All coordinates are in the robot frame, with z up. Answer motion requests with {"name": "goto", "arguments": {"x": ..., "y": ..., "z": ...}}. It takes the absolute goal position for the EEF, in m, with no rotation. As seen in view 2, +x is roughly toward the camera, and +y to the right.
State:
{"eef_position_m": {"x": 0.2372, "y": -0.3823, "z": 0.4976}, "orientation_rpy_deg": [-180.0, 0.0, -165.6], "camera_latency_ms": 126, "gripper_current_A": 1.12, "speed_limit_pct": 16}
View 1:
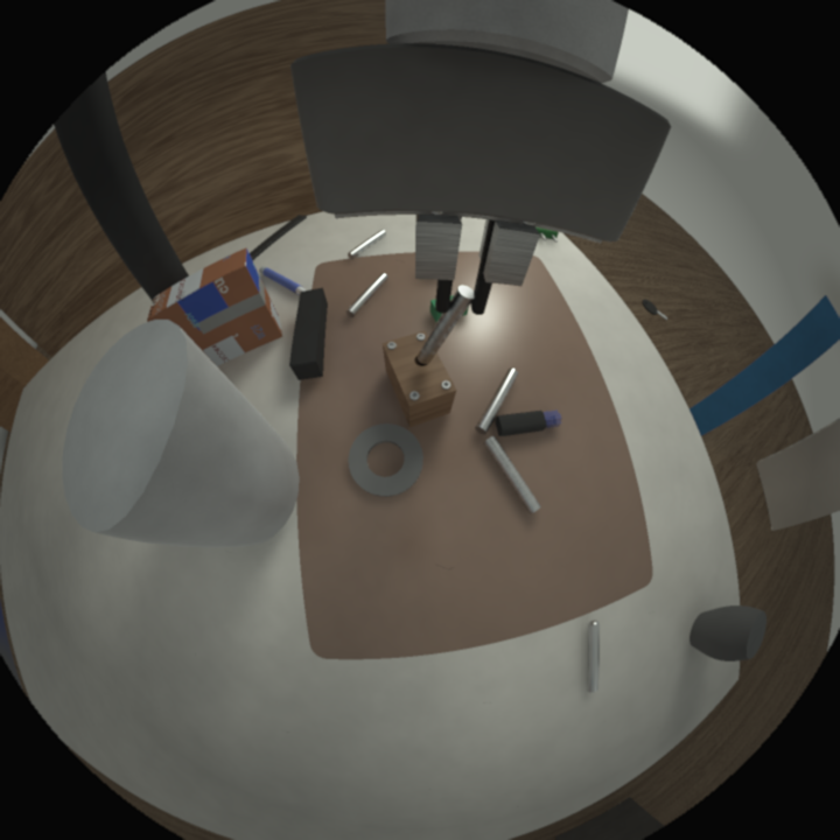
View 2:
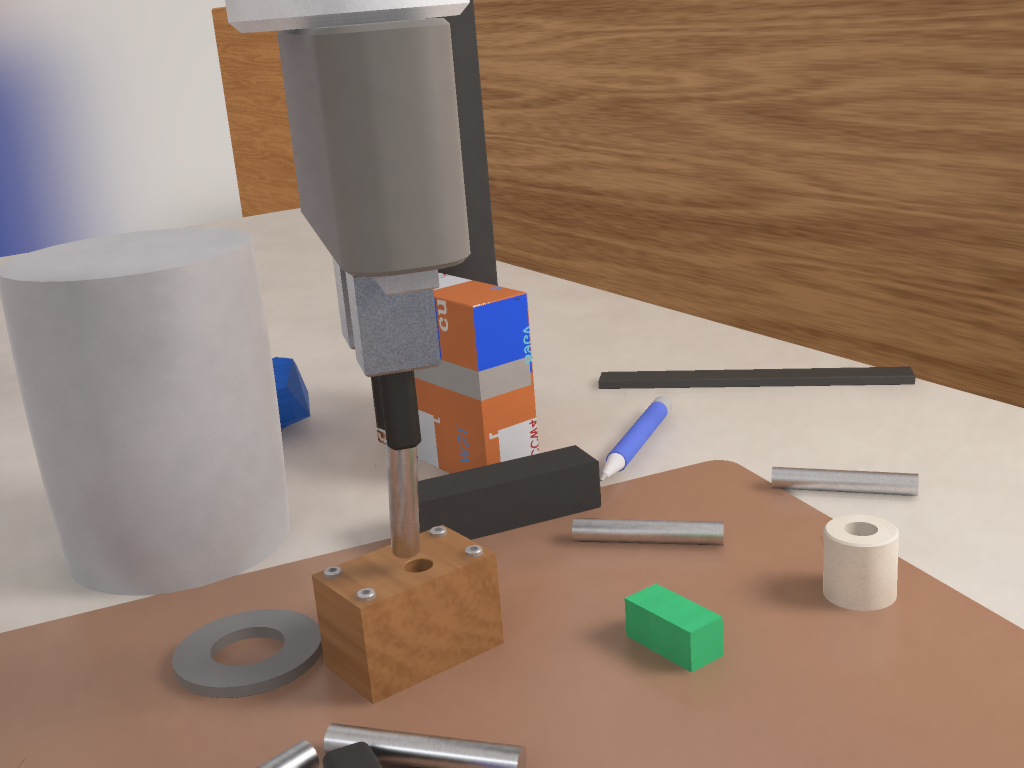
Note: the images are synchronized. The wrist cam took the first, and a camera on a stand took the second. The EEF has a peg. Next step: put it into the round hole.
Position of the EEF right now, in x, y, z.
{"x": 0.2372, "y": -0.3823, "z": 0.4976}
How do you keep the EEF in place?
{"name": "goto", "arguments": {"x": 0.2372, "y": -0.3823, "z": 0.4976}}
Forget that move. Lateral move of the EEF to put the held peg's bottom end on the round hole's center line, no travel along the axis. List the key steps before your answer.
Now at {"x": 0.2372, "y": -0.3823, "z": 0.4976}
Move by {"x": -0.0022, "y": 0.0034, "z": 0.0000}
x: 0.2372 - 0.0022 = 0.2350
y: -0.3823 + 0.0034 = -0.3789
z: 0.4976 + 0.0000 = 0.4976
Final answer: {"name": "goto", "arguments": {"x": 0.2350, "y": -0.3789, "z": 0.4976}}
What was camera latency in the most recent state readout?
126 ms
